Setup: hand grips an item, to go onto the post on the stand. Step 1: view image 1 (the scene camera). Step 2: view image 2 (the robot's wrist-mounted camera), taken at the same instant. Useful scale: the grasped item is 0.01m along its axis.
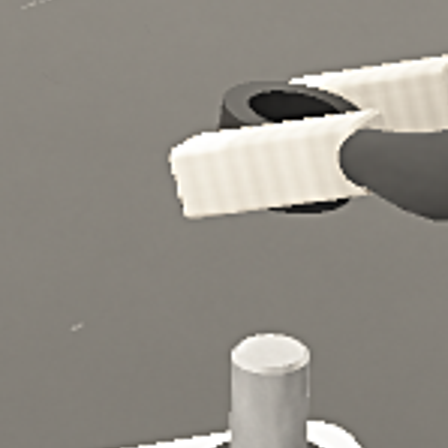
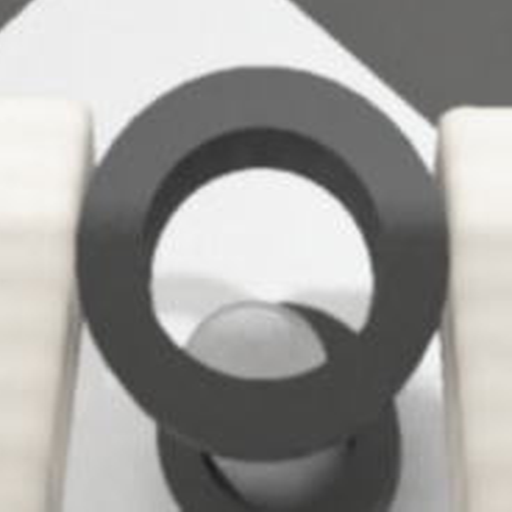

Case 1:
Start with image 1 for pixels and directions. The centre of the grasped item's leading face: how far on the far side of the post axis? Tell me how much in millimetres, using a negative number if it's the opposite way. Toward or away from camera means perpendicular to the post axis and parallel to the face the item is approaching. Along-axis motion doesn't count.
3

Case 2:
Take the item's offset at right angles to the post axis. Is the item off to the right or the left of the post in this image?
The right

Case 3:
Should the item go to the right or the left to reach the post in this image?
The left

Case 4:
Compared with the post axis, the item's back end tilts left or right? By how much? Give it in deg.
right, 8°

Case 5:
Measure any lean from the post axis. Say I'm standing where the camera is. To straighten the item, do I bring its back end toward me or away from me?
Toward

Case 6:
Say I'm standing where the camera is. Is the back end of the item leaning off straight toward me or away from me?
Away
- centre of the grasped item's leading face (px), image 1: (281, 184)
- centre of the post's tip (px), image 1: (270, 350)
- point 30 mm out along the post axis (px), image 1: (274, 136)
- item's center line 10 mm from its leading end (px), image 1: (294, 110)
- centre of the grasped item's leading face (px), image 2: (261, 280)
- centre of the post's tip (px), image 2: (250, 375)
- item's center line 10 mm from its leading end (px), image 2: (262, 249)
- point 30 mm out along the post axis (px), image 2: (185, 247)
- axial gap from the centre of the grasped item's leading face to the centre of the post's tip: 22 mm
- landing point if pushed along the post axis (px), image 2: (296, 369)
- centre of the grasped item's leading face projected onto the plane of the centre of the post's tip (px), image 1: (278, 340)

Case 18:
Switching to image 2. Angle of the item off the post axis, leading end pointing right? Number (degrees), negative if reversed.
-6

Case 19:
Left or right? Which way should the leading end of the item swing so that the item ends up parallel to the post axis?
right

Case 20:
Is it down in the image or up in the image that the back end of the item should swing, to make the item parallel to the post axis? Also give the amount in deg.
up, 6°

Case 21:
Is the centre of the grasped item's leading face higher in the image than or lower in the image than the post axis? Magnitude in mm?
0 mm
